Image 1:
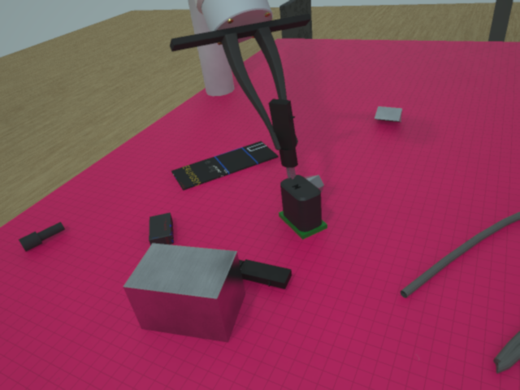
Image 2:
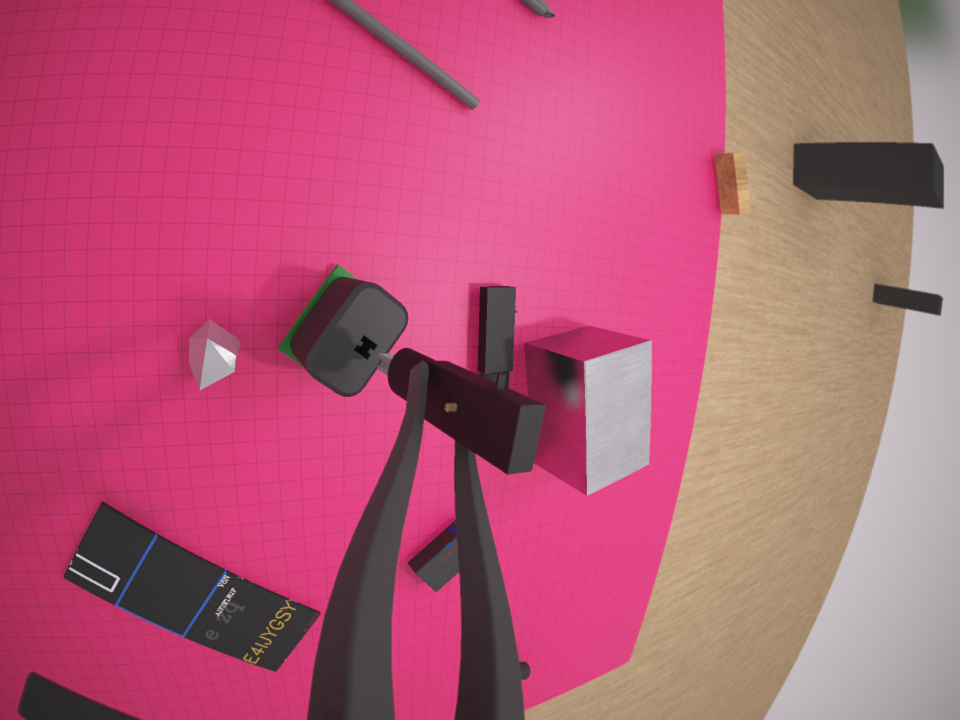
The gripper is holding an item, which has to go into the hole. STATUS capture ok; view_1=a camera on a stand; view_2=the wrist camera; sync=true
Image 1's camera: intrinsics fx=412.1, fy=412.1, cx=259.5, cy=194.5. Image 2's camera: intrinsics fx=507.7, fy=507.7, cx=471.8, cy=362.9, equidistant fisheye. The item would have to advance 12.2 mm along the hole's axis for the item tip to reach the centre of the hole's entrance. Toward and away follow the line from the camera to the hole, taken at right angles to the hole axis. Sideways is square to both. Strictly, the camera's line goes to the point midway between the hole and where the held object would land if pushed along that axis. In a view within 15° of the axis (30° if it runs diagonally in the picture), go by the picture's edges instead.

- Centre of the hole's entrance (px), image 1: (296, 186)
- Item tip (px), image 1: (291, 177)
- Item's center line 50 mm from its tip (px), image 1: (283, 129)
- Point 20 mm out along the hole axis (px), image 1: (295, 168)
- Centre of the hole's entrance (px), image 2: (365, 347)
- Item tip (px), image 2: (385, 361)
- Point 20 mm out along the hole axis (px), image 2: (384, 359)
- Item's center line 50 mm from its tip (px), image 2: (465, 406)
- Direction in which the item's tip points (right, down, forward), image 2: [-0.56, -0.24, 0.80]
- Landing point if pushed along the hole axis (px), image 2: (373, 354)
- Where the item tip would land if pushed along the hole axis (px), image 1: (292, 188)

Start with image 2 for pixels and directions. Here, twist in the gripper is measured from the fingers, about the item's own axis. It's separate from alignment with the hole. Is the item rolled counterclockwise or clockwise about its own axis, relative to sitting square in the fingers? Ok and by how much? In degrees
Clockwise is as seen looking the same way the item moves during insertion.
Counterclockwise, 30.8°

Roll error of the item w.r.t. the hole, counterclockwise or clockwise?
Counterclockwise

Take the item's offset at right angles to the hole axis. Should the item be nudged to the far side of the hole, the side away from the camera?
No

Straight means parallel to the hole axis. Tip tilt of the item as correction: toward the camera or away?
As correction, the tip should be tilted 5.1° away from the camera.

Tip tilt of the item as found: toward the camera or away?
As found, the tip is tilted 5.1° toward the camera.

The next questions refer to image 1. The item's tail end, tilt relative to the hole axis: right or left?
Left

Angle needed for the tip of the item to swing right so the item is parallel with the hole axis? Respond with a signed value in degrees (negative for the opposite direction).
-3.6
